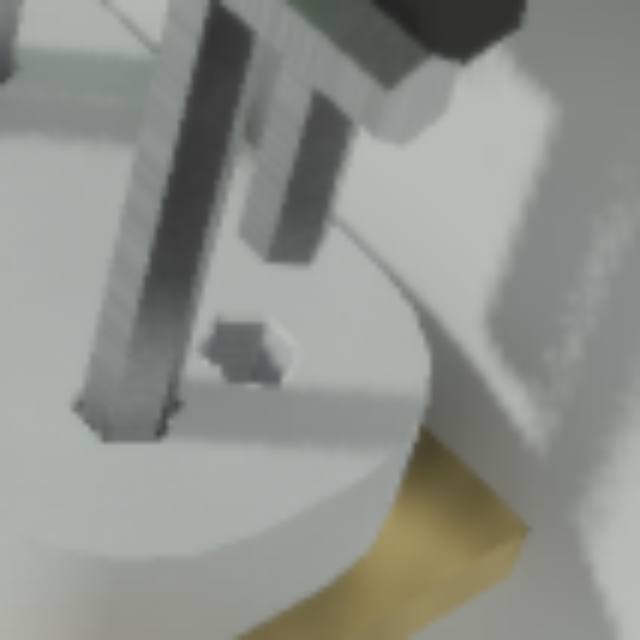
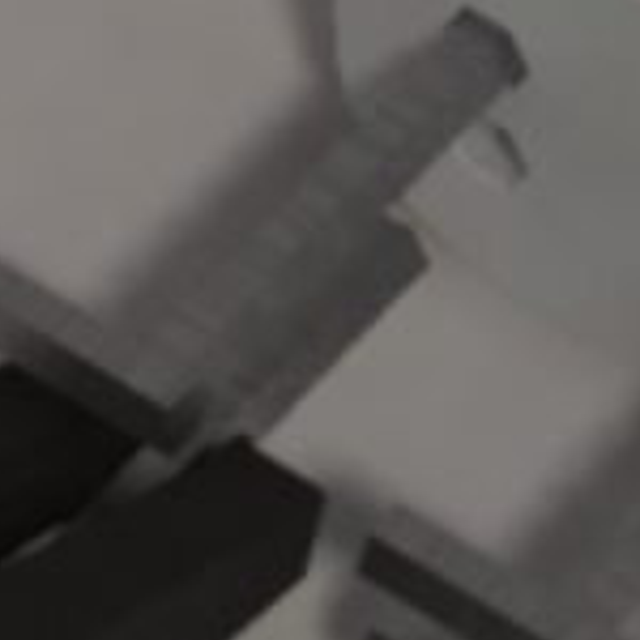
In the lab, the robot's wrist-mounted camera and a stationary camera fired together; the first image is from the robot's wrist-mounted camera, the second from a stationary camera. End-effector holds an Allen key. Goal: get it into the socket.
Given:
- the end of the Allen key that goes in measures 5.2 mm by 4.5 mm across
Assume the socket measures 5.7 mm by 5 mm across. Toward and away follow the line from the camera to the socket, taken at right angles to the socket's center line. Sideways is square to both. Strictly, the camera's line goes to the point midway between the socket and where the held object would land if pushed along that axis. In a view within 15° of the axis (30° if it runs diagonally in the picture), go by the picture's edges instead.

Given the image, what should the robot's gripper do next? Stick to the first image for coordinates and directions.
It's lined up and straight, so slide it straight in.
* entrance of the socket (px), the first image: (250, 349)
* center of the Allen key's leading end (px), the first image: (280, 240)
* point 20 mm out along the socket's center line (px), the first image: (325, 77)
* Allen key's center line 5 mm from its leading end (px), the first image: (300, 172)
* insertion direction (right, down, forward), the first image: [-0.26, 0.80, 0.53]
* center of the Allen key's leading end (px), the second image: (397, 240)
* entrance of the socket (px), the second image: (485, 149)
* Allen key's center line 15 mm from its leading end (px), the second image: (236, 407)
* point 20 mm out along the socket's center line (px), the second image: (274, 367)
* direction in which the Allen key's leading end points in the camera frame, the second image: [0.58, -0.68, 0.45]
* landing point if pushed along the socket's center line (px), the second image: (485, 149)
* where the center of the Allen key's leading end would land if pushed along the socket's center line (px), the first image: (250, 349)
